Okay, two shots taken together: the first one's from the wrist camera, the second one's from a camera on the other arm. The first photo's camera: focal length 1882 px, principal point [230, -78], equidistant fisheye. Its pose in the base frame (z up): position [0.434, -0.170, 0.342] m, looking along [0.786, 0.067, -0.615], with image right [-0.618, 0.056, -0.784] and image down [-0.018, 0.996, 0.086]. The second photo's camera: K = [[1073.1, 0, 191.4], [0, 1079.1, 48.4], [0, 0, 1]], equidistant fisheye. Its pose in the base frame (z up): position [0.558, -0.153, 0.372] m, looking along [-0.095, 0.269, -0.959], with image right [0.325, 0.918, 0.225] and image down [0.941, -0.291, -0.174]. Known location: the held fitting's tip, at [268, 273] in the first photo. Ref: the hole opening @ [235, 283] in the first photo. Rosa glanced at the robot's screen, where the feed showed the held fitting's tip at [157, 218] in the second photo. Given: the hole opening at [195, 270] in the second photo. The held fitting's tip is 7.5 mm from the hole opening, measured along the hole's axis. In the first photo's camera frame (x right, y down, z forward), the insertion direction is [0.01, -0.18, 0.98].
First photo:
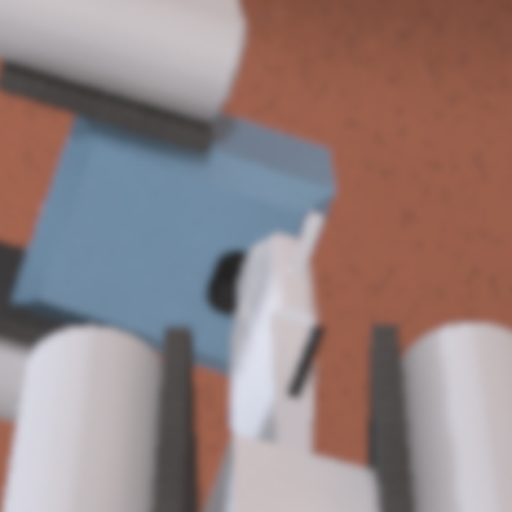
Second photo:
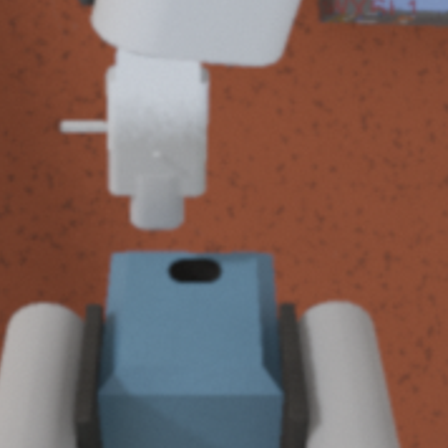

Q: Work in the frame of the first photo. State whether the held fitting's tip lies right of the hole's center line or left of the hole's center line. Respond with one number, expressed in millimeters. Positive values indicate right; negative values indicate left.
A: 3.2
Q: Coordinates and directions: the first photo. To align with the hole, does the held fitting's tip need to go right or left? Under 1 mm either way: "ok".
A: Left
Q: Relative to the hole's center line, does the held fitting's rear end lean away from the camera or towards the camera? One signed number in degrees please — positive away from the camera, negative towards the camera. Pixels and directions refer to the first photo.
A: 2
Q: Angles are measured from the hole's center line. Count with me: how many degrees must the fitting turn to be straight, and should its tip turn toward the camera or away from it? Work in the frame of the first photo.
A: 2 degrees, away from the camera.
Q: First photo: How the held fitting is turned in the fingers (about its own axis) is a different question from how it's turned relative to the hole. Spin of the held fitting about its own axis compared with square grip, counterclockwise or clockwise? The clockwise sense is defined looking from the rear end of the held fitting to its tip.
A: Clockwise
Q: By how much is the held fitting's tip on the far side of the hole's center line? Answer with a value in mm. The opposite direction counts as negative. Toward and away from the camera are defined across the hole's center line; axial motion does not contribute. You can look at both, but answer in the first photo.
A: -3.9
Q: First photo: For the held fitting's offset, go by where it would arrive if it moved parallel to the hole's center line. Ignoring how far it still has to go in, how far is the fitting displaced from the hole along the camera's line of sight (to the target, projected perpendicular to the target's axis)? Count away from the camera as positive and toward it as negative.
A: -3.9 mm
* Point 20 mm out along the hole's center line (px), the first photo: [234, 368]
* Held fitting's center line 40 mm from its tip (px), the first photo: [279, 487]
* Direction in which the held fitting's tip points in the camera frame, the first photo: [0.00, -0.21, 0.98]
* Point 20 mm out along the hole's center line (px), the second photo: [194, 144]
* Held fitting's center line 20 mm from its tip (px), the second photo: [157, 82]
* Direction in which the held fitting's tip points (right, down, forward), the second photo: [-0.02, 0.88, 0.48]
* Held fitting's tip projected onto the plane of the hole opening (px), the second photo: [158, 262]
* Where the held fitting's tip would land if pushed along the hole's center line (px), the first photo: [267, 244]
